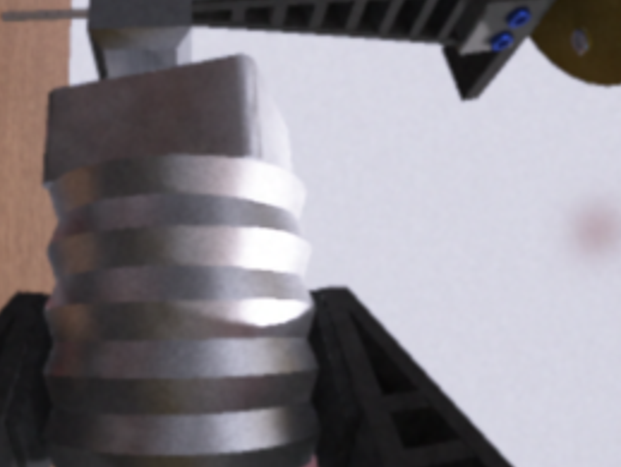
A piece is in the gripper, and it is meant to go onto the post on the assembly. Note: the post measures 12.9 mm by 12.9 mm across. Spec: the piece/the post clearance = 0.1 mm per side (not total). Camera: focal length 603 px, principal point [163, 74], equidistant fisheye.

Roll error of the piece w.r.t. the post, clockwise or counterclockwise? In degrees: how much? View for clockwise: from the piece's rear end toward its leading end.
counterclockwise, 18.4 degrees
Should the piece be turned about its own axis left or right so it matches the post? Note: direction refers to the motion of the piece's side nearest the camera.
right
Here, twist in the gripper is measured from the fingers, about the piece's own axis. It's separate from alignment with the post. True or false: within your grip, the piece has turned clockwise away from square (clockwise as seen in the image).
False
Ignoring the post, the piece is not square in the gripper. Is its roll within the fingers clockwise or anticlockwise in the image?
Anticlockwise
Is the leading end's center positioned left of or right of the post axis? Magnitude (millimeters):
right, 4 mm
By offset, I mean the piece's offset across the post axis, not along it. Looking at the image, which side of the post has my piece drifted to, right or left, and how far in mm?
Right, 4 mm
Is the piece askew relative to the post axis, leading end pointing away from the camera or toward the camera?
toward
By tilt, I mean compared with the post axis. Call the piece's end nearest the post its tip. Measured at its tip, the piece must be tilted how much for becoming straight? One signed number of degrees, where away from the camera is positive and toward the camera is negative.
+2.2°
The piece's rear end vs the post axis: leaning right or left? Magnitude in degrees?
right, 0.4 degrees
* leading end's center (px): [177, 113]
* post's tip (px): [142, 68]
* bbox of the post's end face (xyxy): [103, 49, 177, 86]
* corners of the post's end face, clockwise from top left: [103, 50], [176, 49], [177, 85], [110, 86]
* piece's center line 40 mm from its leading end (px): [184, 452]
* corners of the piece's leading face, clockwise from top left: [42, 88], [250, 49], [289, 133], [126, 157]
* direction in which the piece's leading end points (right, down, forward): [-0.01, -0.88, 0.47]
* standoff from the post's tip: 6 mm
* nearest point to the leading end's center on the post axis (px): [141, 114]
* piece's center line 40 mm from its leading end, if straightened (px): [181, 454]
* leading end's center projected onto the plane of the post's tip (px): [176, 68]
